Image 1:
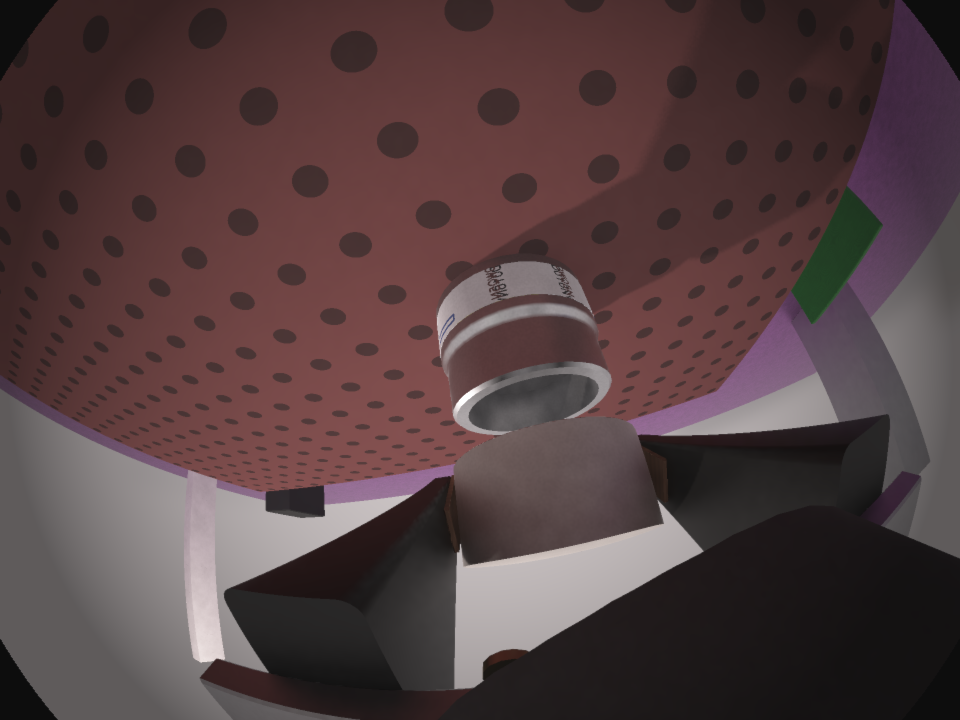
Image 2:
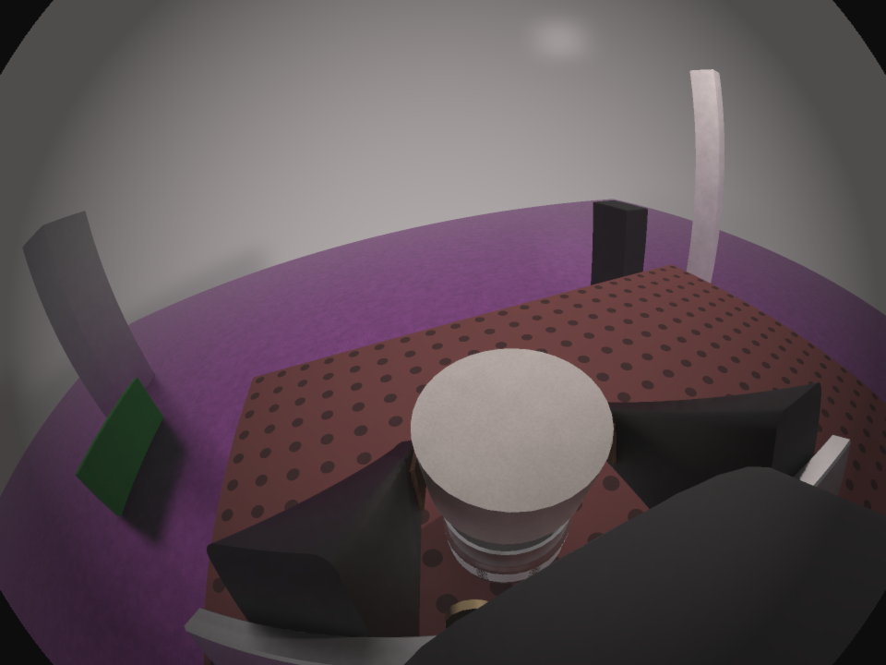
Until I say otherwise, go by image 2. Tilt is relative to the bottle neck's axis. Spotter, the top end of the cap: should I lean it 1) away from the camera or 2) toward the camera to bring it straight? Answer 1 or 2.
1
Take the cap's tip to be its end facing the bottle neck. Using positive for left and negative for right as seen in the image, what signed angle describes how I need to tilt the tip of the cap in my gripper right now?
-3°
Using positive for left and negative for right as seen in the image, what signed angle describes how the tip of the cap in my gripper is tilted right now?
3°
